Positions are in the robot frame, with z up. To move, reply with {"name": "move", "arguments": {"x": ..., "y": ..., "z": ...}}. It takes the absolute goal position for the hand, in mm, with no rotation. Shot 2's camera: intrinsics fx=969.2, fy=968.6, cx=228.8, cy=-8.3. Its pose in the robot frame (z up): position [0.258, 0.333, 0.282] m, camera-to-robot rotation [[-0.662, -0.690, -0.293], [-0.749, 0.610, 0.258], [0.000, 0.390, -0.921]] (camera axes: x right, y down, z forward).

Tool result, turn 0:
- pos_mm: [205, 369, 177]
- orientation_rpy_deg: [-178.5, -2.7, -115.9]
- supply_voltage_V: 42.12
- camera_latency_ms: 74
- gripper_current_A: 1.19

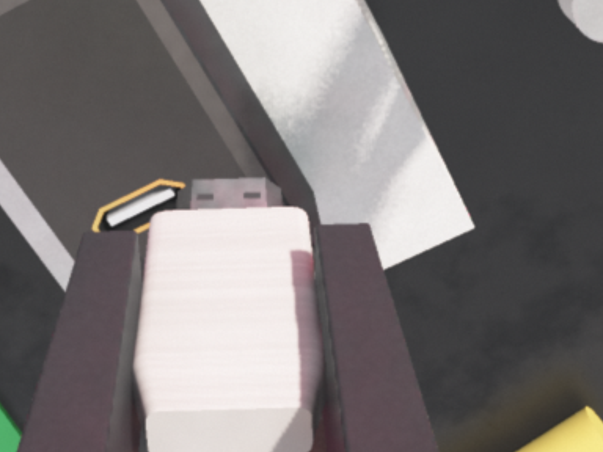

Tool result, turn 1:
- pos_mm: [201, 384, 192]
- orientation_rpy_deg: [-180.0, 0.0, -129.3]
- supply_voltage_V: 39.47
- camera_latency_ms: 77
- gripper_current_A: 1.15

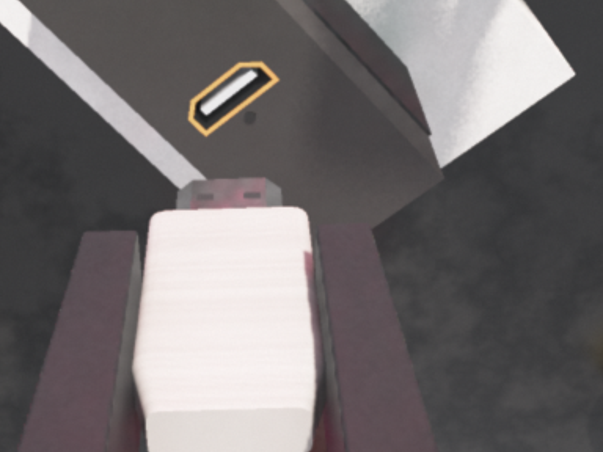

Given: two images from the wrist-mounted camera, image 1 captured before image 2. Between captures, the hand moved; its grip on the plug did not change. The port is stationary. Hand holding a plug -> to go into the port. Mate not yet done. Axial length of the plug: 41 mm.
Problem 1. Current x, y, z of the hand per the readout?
[201, 384, 192]
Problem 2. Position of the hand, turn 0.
[205, 369, 177]
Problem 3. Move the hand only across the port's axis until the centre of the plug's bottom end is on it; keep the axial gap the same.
{"name": "move", "arguments": {"x": 200, "y": 385, "z": 192}}
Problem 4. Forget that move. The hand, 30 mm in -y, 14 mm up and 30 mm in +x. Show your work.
Now at [201, 384, 192]
Move by [30, -30, 14]
x: 201 + 30 = 231
y: 384 - 30 = 354
z: 192 + 14 = 206
Answer: {"name": "move", "arguments": {"x": 231, "y": 354, "z": 206}}
